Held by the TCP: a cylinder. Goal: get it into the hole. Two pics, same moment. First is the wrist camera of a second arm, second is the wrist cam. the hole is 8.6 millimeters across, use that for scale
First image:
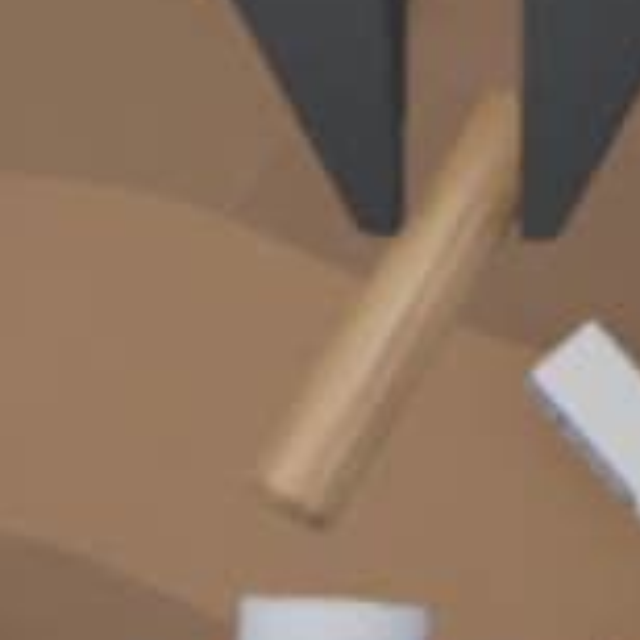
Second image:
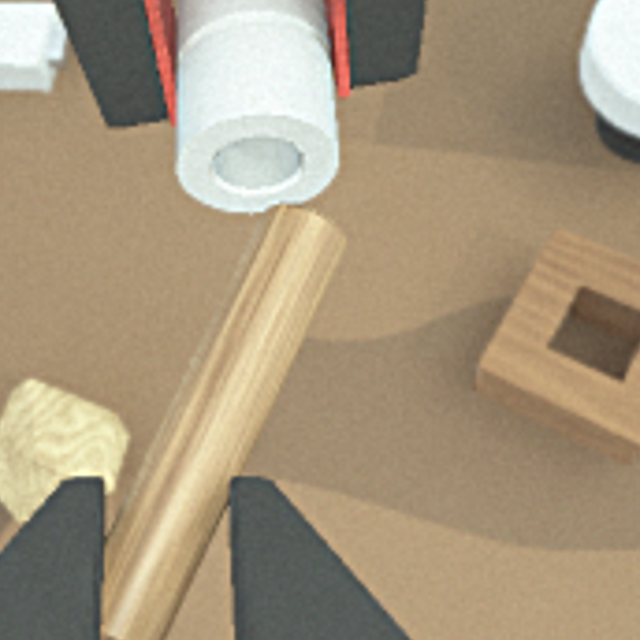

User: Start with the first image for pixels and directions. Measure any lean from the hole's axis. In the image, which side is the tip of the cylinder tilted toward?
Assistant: Left
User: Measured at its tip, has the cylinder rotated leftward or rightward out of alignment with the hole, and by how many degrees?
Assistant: Leftward, 27°
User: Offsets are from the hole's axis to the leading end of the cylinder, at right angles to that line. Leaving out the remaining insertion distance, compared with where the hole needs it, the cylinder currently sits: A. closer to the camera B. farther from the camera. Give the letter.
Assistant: A
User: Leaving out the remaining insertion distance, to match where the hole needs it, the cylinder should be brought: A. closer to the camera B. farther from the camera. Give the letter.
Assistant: B
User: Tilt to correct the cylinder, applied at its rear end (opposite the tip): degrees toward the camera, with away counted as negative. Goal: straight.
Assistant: 6°
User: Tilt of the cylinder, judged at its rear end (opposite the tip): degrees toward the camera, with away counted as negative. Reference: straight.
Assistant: -6°
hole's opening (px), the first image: (334, 604)
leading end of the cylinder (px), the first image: (286, 512)
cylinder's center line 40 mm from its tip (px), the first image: (516, 127)
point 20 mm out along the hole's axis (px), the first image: (348, 371)
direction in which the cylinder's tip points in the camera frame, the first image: [-0.51, 0.84, -0.17]
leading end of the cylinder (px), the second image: (308, 221)
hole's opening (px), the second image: (257, 167)
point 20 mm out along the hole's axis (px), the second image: (265, 351)
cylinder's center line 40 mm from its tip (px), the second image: (119, 622)
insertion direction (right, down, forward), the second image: [0.00, -0.91, 0.41]
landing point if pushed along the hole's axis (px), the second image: (304, 155)
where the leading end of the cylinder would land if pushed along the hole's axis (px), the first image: (280, 601)
